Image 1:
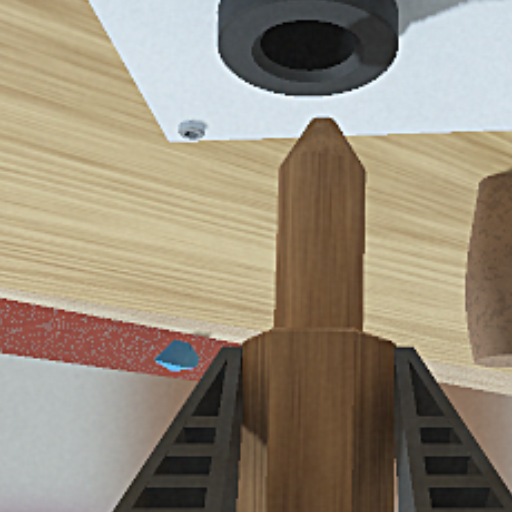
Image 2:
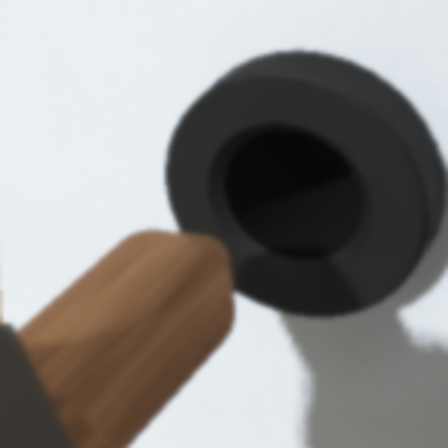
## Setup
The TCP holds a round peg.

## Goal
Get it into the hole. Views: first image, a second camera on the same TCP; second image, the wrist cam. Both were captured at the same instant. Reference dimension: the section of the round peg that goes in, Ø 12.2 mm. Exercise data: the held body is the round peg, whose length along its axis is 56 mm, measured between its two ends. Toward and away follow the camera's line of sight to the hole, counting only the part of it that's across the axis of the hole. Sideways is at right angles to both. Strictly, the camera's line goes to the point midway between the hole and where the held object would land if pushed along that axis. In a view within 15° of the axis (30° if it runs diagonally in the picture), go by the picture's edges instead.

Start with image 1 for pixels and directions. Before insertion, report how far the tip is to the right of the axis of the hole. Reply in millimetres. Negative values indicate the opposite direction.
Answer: 2.1
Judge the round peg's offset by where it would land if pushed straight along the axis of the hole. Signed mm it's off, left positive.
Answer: -2.1 mm
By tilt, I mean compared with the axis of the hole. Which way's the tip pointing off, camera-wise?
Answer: Toward the camera.
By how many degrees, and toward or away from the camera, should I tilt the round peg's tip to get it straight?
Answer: 2 degrees, away from the camera.
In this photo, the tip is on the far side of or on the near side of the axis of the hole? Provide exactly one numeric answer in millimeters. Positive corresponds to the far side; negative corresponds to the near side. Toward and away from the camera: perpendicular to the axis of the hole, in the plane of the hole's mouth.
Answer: 3.2
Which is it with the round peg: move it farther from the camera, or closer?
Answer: Move it closer to the camera, 3.2 mm.
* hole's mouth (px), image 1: (308, 53)
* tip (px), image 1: (323, 122)
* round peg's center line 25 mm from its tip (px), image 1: (319, 295)
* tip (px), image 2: (209, 254)
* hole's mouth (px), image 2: (286, 202)
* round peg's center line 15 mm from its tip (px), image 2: (123, 339)
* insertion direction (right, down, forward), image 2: [0.57, -0.50, 0.65]
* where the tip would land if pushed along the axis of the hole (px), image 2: (249, 210)
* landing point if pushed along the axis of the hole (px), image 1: (323, 65)
